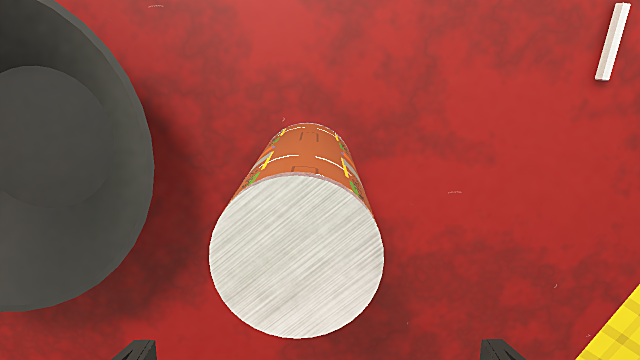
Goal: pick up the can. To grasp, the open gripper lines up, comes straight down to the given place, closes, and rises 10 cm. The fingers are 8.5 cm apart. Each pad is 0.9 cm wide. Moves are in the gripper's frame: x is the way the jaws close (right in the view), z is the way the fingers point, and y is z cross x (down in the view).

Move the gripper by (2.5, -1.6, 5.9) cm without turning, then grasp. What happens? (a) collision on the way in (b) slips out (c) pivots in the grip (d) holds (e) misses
a

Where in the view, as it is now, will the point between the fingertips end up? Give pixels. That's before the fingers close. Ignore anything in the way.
(383, 222)

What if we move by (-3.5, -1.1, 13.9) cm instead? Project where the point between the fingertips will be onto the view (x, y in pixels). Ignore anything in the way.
(254, 183)
